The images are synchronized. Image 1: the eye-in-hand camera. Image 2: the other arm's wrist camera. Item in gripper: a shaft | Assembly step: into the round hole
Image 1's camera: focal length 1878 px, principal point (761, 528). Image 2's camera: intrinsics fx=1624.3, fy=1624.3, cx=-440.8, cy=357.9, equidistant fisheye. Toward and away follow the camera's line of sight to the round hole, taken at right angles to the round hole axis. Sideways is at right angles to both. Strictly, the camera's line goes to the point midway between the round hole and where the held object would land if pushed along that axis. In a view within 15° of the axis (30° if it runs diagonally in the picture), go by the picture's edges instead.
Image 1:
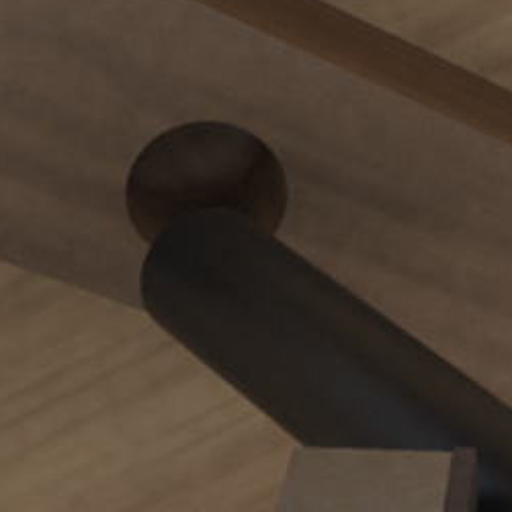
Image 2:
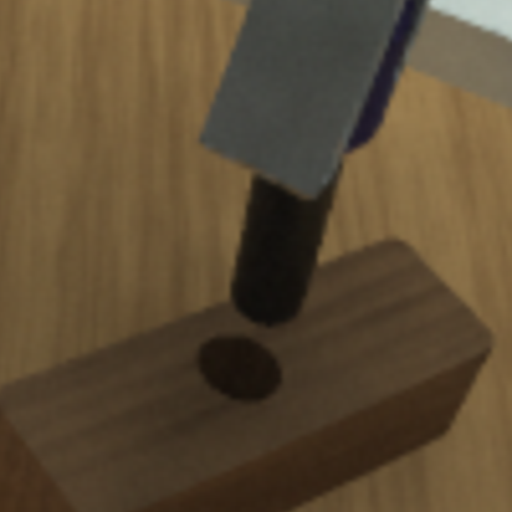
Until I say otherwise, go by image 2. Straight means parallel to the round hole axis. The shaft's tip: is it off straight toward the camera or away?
Away, by 20°.

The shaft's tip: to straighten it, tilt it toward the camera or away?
Toward, by 20°.

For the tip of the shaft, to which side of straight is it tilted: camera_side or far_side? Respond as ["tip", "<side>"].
["tip", "far_side"]

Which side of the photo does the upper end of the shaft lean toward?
The left.

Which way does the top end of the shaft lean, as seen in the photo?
Left

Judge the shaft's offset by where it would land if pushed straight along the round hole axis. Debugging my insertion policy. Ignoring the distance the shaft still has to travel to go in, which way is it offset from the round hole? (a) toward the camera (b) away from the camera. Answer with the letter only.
b
